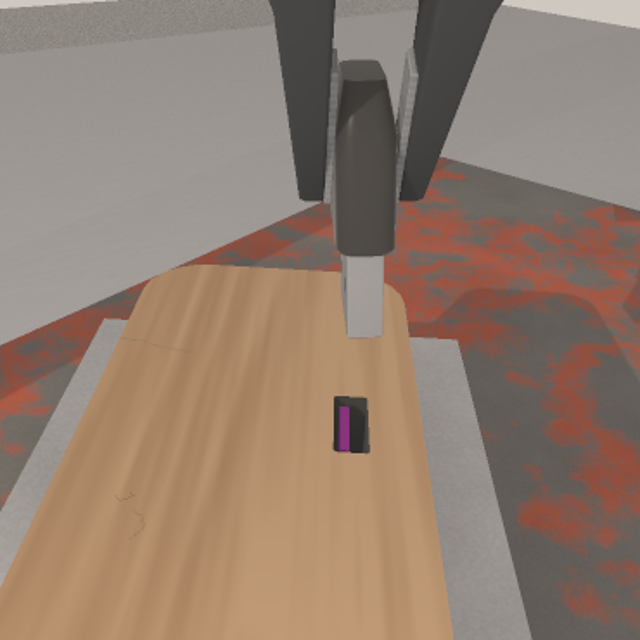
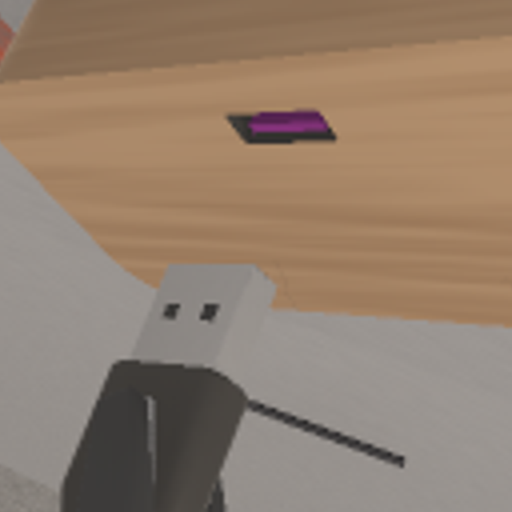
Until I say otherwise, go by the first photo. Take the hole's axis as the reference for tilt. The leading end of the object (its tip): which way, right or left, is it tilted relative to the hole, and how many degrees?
Right, 3.9°

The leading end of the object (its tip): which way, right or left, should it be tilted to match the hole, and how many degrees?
Left, 3.9°

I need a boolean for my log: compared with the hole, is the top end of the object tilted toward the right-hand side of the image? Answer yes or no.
no

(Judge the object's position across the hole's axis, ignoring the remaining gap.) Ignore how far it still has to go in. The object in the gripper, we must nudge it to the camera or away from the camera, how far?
Away from the camera, 1.3 mm.

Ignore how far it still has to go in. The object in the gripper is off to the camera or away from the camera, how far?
To the camera, 1.3 mm.

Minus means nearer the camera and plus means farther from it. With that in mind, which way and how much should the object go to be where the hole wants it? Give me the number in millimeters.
+1.3 mm

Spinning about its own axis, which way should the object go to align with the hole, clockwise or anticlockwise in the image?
It should go clockwise.
